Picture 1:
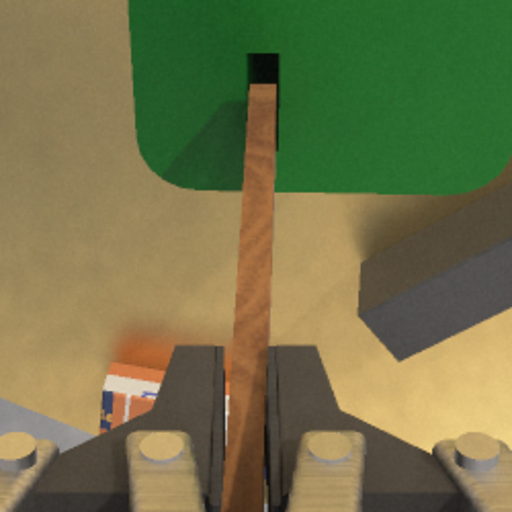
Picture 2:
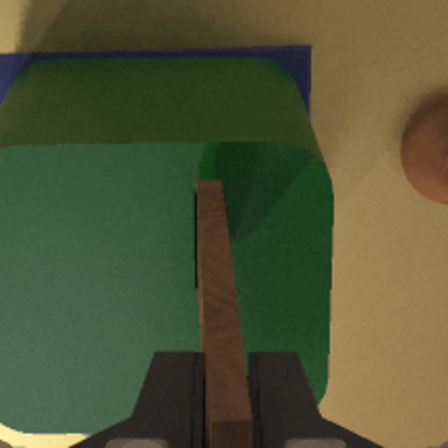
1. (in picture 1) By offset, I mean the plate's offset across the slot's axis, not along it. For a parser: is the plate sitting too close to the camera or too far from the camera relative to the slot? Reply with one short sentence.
It is too far from the camera.
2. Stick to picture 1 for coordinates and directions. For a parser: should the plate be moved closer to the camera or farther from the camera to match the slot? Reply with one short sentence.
It should be moved closer to the camera.
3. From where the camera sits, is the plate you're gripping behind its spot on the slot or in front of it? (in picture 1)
Behind
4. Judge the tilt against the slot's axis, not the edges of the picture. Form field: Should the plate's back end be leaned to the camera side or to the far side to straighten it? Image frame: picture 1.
The back end should be leaned 4° to the camera side.
